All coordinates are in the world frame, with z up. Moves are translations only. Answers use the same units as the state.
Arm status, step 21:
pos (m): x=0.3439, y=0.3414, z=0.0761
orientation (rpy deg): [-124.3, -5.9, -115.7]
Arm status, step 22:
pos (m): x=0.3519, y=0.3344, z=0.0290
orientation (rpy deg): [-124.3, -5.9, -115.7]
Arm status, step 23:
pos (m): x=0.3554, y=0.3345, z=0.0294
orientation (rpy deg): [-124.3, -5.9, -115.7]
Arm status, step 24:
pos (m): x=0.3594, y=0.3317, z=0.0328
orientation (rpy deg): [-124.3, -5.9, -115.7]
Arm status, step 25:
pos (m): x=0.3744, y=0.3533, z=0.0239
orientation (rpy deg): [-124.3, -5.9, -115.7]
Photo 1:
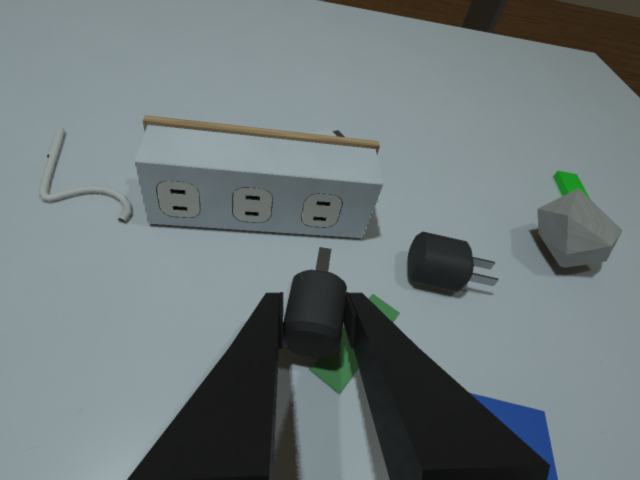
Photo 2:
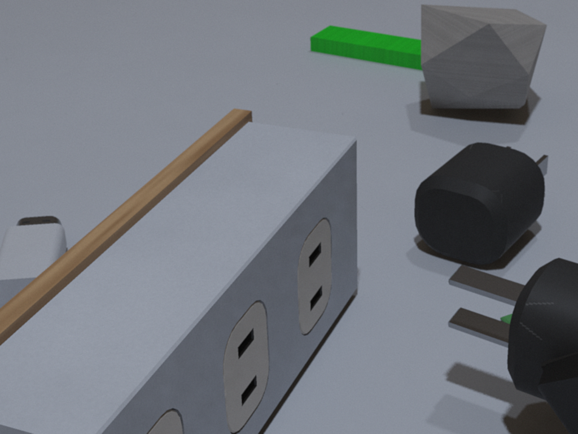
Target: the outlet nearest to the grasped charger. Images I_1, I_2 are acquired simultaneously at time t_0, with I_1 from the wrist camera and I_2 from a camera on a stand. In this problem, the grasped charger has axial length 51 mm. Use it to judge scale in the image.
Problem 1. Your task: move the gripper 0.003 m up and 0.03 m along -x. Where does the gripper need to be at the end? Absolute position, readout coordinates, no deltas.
x=0.3444, y=0.3533, z=0.0269
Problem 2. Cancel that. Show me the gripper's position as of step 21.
x=0.3439, y=0.3414, z=0.0761
